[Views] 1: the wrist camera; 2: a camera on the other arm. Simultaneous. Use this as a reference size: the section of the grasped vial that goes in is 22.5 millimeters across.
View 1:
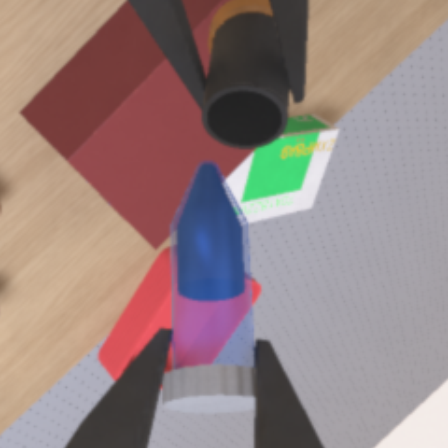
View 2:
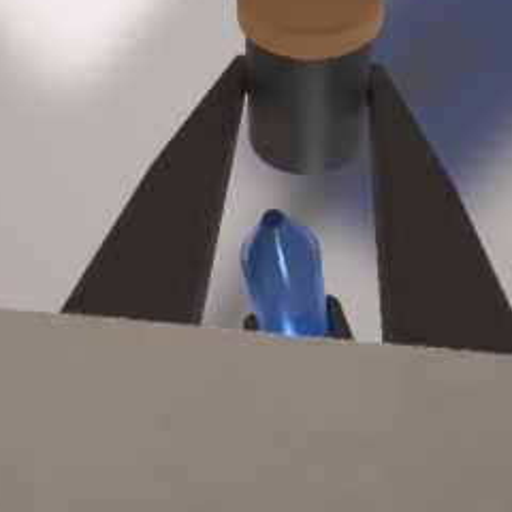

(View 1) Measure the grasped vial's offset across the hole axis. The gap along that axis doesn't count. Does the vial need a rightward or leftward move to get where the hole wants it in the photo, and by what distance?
Rightward, 9.7 mm
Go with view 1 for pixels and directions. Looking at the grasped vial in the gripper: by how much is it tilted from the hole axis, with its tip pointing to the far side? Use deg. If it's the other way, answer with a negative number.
-8
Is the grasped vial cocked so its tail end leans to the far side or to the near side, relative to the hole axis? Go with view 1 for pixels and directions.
Far side
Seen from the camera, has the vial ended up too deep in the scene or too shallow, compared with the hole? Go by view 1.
Too shallow
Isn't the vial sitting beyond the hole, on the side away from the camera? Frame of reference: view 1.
No
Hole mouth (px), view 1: x=244, y=119
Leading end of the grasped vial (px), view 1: x=207, y=165
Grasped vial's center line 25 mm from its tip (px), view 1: x=209, y=241
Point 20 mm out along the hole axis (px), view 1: x=238, y=168
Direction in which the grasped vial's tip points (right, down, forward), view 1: [-0.01, -0.95, 0.30]
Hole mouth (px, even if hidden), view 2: x=305, y=133
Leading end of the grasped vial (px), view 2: x=272, y=218
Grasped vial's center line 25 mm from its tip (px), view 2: x=281, y=263
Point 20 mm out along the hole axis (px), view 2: x=303, y=190
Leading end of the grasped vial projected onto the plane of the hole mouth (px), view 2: x=272, y=152
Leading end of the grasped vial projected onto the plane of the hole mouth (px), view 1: x=215, y=107
